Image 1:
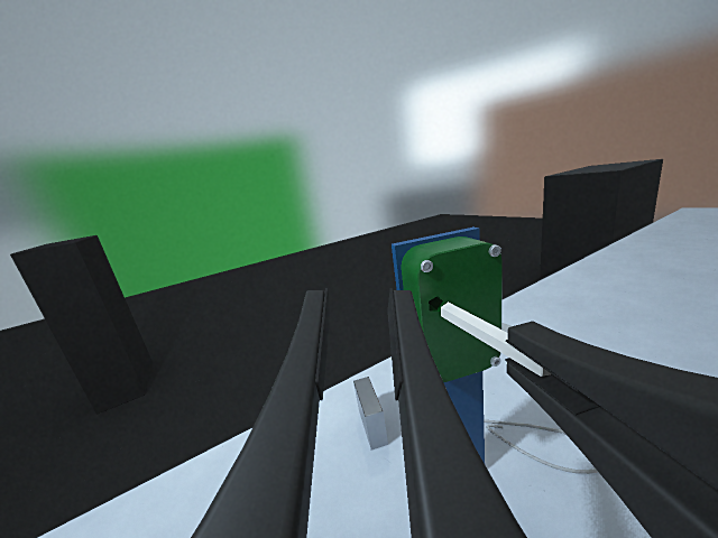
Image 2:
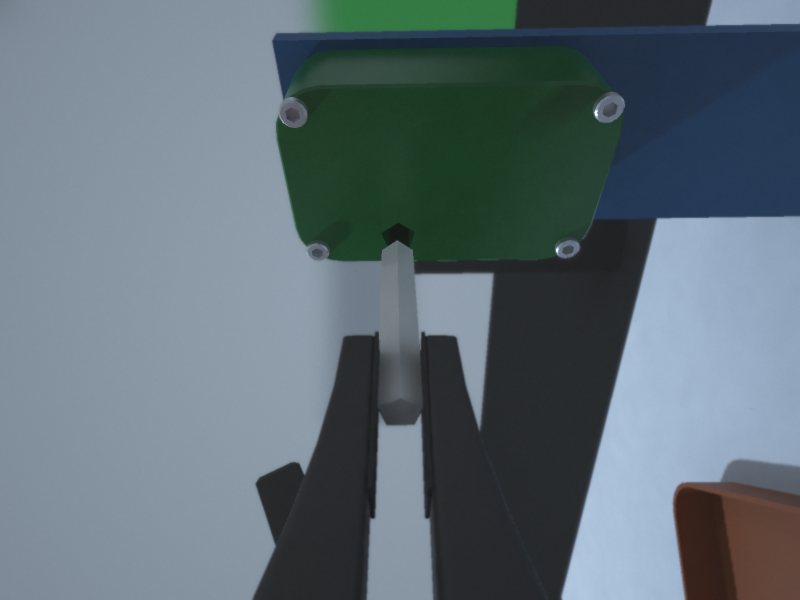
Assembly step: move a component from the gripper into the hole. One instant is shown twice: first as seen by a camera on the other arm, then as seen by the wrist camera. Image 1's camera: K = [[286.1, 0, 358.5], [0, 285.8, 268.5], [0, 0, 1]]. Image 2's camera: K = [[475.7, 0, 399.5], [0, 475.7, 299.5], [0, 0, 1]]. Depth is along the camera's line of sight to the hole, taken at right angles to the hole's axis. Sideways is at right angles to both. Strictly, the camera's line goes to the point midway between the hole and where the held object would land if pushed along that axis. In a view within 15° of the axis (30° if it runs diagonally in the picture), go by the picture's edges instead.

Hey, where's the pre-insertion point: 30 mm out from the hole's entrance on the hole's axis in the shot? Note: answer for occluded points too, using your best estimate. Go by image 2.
(398, 315)
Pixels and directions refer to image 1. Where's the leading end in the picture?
(445, 309)
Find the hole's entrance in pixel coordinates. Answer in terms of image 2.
(398, 237)
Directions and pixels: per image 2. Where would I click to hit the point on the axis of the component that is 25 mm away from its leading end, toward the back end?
(398, 310)
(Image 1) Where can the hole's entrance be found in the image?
(435, 304)
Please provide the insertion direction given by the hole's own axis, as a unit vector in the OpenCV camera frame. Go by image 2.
[0.00, -0.71, 0.70]
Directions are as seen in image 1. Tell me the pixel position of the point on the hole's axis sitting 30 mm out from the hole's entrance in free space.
(468, 329)
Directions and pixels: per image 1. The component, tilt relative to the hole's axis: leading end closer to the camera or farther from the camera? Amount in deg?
7° closer
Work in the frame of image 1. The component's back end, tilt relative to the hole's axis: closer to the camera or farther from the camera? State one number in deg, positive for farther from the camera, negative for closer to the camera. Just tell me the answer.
7
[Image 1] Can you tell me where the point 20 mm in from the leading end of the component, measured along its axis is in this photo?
(474, 325)
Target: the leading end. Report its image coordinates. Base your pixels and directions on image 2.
(397, 253)
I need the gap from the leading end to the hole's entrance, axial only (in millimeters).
8.7
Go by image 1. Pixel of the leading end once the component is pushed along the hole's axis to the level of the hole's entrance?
(437, 303)
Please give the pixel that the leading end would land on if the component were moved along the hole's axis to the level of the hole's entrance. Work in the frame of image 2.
(397, 234)
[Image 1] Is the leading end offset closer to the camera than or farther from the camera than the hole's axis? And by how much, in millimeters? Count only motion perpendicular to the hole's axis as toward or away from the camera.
0.6 mm farther
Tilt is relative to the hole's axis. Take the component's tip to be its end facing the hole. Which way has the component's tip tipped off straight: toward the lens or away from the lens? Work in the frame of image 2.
Away from the lens, by 10°.
